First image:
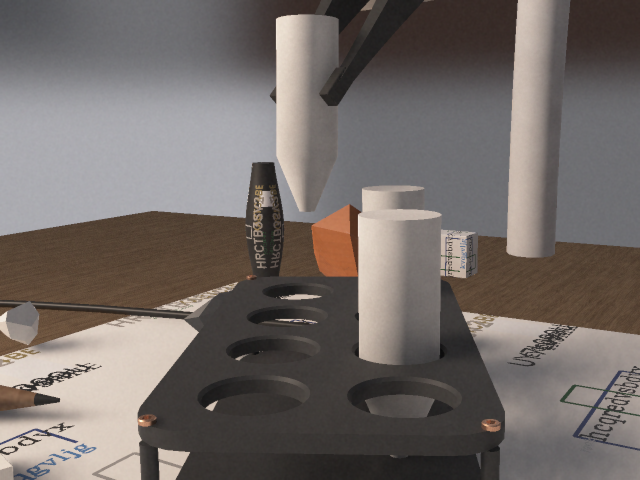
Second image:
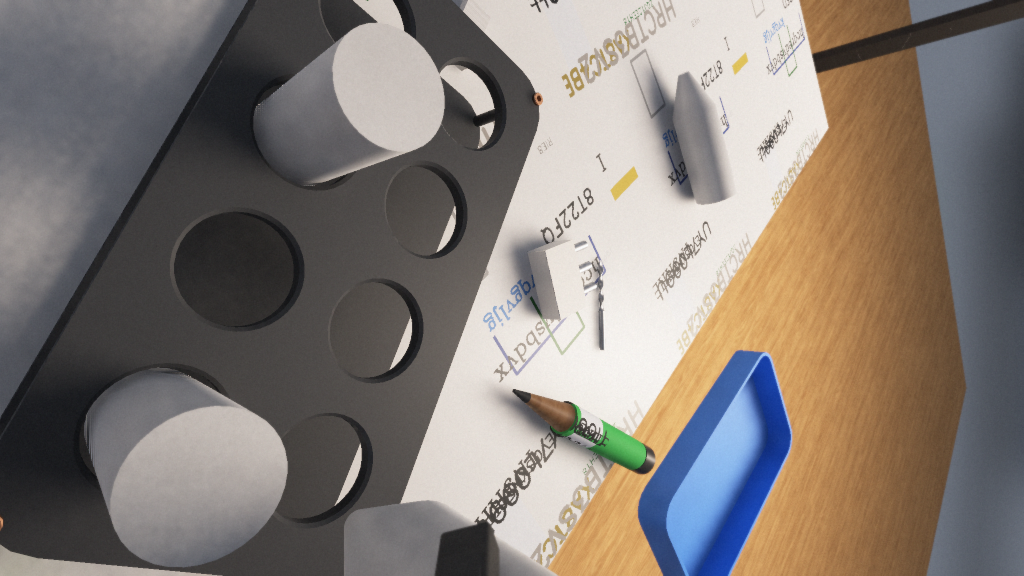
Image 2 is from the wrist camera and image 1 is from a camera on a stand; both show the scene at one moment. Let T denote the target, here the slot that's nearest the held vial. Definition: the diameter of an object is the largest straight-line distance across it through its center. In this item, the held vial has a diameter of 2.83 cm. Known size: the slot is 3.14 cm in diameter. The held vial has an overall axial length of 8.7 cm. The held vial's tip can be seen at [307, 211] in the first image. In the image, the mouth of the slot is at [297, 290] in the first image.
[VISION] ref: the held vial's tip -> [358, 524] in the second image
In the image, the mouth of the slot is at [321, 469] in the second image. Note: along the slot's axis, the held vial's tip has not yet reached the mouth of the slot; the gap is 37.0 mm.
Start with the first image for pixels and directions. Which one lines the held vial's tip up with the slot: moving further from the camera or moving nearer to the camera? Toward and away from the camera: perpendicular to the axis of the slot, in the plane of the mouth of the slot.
Nearer
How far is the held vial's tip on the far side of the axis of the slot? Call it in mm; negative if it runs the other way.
4.0
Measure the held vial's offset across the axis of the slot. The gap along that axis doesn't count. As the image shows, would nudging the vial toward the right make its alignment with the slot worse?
Yes
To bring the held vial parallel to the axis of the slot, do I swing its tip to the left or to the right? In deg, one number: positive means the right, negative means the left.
1
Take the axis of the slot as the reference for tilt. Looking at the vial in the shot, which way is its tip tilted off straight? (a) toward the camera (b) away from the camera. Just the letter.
a
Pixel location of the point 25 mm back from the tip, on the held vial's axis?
[307, 157]
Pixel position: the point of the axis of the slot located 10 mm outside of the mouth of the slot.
[297, 269]
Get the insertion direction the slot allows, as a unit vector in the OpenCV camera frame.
[0.01, 0.99, 0.17]
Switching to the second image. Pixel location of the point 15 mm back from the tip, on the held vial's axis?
[387, 550]
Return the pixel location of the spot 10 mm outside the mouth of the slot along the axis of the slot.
[335, 478]
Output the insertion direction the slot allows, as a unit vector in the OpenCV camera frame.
[-0.67, 0.00, 0.75]
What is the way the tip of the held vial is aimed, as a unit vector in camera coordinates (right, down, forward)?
[-0.64, -0.04, 0.77]
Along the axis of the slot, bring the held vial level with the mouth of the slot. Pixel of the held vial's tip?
[300, 481]
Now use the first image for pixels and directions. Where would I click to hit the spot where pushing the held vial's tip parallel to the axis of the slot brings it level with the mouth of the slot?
[308, 288]
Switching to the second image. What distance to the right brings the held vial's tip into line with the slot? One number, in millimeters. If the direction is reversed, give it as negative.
6.1
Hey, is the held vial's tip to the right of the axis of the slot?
No
